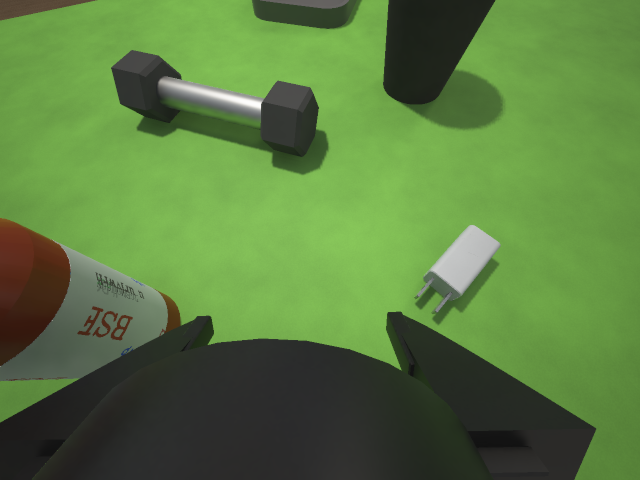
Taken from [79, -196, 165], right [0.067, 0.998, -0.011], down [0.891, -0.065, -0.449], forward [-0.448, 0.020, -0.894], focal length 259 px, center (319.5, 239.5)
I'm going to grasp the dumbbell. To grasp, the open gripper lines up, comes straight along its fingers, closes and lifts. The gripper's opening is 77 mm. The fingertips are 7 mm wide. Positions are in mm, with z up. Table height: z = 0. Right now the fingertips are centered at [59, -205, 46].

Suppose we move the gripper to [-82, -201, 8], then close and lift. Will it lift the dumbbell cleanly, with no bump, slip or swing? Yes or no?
No

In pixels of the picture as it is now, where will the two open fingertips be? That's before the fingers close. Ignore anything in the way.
[255, 152] and [349, 150]

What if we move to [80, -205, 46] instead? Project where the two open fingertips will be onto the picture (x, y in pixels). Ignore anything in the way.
[206, 378] and [395, 374]

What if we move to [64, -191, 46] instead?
[242, 335] and [418, 331]

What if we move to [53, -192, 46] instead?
[242, 308] and [411, 304]

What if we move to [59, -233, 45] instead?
[151, 329] and [323, 325]

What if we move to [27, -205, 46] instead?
[220, 257] and [374, 254]

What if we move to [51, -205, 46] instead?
[215, 305] and [382, 301]
